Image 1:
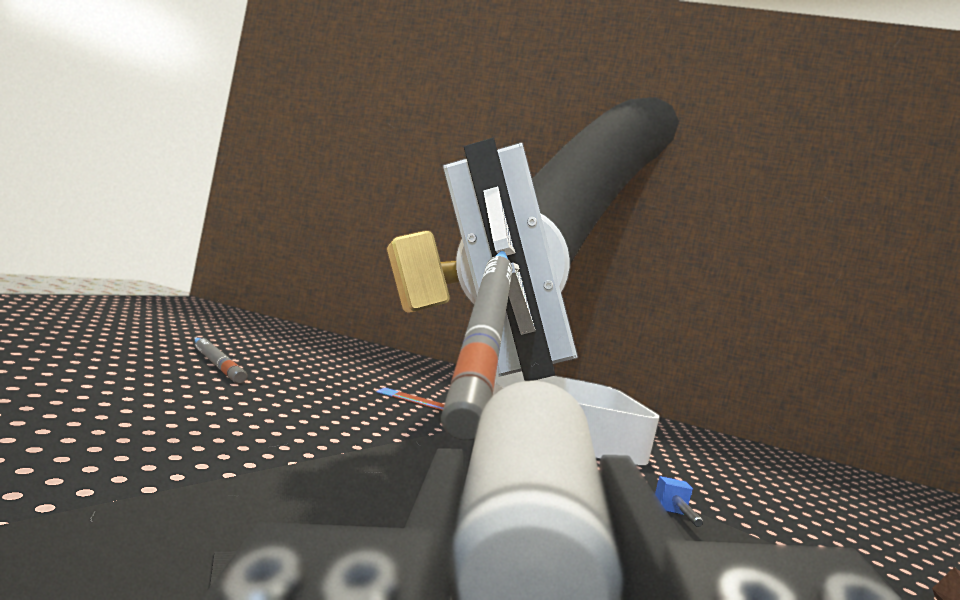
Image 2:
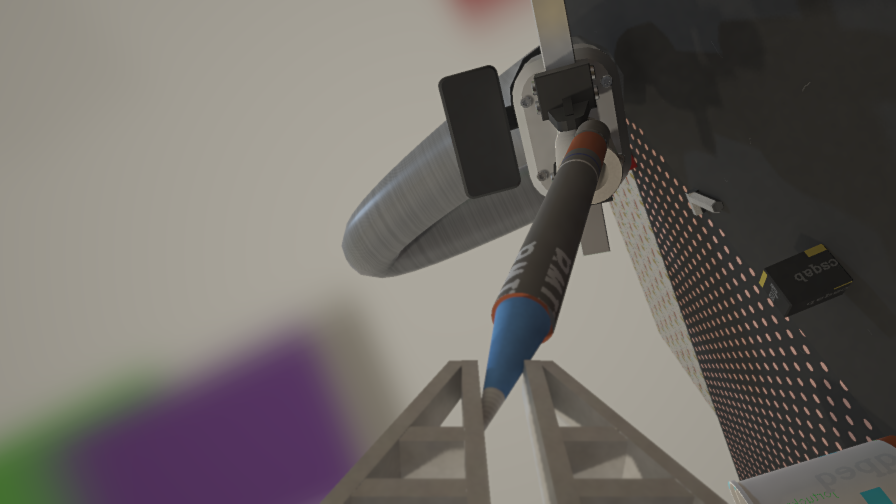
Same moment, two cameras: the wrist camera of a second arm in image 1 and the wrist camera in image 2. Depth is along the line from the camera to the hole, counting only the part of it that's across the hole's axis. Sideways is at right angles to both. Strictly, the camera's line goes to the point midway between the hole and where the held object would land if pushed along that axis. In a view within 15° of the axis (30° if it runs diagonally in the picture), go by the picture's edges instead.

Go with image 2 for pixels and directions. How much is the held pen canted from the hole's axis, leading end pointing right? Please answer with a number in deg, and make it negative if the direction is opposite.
11.1
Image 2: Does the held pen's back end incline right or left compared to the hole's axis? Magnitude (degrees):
11.1 deg left
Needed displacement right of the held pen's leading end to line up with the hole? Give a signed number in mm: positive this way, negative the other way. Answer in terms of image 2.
-4.0
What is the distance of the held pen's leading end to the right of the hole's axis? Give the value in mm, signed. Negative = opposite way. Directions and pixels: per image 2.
4.0
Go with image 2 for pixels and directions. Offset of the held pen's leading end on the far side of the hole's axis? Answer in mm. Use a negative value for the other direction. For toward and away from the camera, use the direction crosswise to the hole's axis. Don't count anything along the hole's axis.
-14.0
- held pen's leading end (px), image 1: (463, 424)
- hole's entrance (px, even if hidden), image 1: (533, 431)
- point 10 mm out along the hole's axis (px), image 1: (533, 408)
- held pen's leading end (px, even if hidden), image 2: (593, 135)
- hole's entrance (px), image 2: (589, 174)
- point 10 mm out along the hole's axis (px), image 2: (592, 185)
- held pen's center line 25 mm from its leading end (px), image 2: (582, 164)
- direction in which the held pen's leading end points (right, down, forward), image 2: [0.34, -0.48, 0.81]
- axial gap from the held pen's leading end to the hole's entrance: 7.1 mm
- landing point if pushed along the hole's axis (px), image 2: (591, 129)
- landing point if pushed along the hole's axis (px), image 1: (458, 440)
